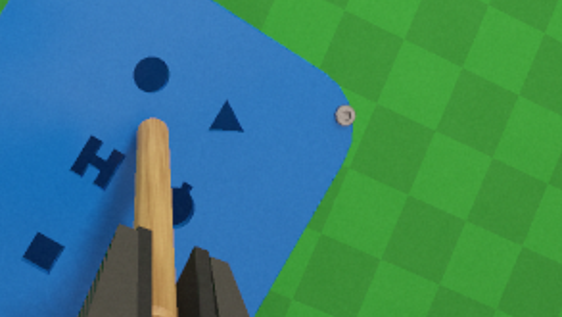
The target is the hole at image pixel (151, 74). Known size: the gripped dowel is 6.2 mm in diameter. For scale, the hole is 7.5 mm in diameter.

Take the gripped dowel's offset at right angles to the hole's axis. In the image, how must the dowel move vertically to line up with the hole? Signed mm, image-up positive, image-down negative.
+11 mm

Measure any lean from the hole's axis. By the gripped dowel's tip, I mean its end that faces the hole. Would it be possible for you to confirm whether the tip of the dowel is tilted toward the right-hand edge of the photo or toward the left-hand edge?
It is tilted toward the right-hand edge.

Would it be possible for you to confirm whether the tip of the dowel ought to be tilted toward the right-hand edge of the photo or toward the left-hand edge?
It ought to be tilted toward the left-hand edge.

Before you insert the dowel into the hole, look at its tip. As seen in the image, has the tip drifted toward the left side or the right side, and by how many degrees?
The right side, 9 degrees

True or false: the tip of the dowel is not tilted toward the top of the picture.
False
